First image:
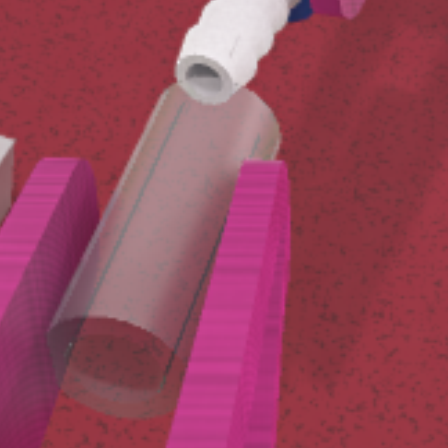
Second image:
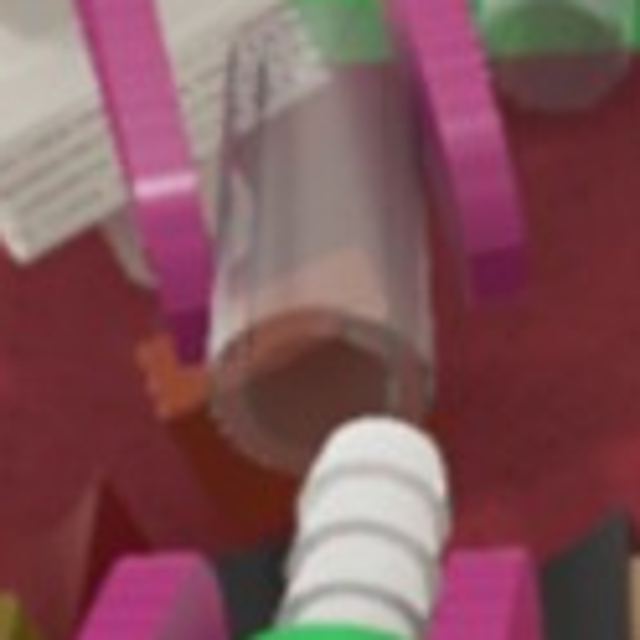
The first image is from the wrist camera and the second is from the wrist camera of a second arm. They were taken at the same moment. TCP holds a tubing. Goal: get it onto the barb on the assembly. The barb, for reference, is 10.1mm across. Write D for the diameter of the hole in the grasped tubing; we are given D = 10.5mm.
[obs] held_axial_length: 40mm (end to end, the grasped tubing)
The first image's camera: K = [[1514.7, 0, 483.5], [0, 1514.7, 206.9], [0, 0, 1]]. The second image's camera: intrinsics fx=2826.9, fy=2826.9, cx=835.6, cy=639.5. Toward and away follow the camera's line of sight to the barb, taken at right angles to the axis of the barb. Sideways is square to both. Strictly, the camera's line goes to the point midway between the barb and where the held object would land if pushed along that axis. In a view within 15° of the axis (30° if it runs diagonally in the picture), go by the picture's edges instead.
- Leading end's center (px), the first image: [218, 125]
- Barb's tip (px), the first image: [204, 79]
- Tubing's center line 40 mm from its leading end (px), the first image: [115, 366]
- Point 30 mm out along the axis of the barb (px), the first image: [102, 236]
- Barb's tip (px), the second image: [382, 464]
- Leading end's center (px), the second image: [321, 394]
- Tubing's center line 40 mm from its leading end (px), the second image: [322, 86]
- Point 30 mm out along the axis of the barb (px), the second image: [424, 212]
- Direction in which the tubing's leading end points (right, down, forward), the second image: [0.13, 0.68, -0.72]
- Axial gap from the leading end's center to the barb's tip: 8.1 mm
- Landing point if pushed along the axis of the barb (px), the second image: [306, 467]
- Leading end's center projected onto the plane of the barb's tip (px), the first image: [242, 86]
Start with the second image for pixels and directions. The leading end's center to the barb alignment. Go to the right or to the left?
Right
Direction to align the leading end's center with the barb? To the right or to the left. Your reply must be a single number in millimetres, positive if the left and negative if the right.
-5.0
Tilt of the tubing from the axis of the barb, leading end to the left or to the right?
Right
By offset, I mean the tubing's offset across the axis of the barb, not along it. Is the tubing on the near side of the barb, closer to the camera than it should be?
No
